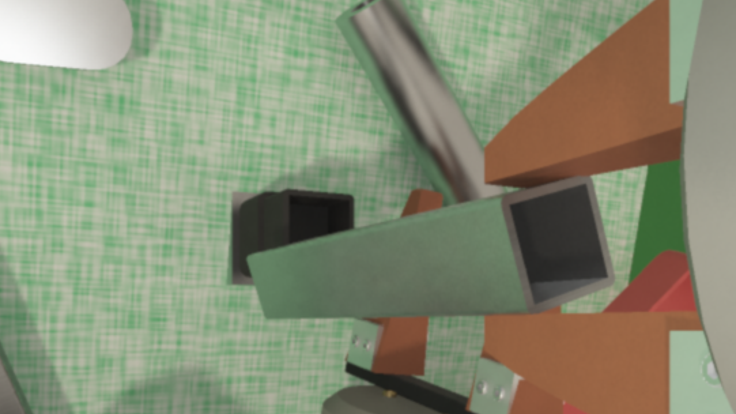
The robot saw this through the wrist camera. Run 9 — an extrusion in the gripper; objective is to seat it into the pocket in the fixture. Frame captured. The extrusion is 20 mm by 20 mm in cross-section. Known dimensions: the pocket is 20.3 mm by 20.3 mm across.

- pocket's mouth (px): (319, 228)
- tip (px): (287, 279)
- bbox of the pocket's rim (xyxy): [288, 194, 349, 261]
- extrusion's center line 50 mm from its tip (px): (354, 270)
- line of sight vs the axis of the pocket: 21°
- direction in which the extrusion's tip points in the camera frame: [-0.56, 0.00, 0.83]
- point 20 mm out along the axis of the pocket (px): (342, 222)
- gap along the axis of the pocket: 12 mm
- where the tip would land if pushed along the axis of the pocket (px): (275, 281)
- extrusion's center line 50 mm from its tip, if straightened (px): (349, 270)
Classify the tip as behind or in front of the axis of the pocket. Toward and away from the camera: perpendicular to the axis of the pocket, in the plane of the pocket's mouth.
in front
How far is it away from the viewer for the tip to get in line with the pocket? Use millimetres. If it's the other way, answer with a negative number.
18
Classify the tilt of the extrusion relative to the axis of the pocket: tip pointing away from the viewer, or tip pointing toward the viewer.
toward
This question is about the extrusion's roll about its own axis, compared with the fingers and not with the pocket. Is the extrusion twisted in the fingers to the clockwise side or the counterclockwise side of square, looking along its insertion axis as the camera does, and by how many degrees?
the counterclockwise side, 17 degrees
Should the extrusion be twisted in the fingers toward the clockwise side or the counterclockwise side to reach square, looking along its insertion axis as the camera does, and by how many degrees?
the clockwise side, 17 degrees
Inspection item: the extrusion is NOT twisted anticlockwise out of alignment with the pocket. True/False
False
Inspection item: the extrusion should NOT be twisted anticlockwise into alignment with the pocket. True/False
True
